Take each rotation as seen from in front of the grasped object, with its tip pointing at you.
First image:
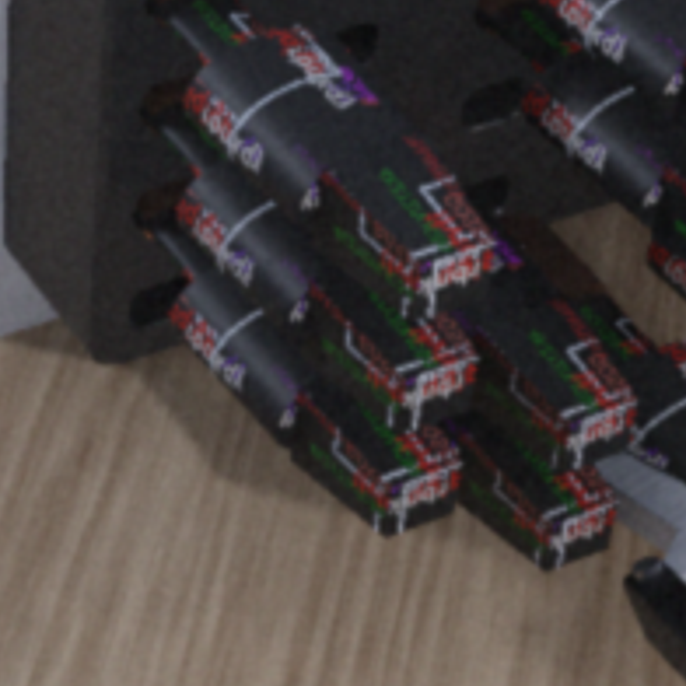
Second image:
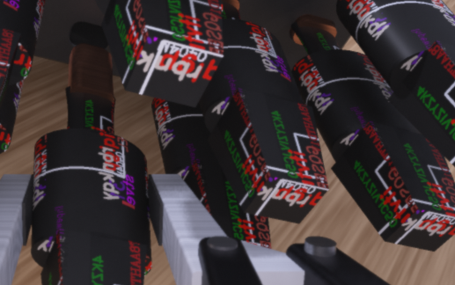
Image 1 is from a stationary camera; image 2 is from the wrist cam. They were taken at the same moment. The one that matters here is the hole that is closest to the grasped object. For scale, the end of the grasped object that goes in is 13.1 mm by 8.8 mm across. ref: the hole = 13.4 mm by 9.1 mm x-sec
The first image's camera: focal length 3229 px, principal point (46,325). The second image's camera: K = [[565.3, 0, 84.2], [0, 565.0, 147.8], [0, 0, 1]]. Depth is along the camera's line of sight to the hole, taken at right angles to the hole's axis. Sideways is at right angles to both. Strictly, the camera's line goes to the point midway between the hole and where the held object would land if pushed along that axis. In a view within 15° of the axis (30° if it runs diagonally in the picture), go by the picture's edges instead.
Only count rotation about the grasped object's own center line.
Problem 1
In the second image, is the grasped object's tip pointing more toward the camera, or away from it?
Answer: away
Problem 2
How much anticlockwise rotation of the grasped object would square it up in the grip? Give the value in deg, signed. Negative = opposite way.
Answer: -16
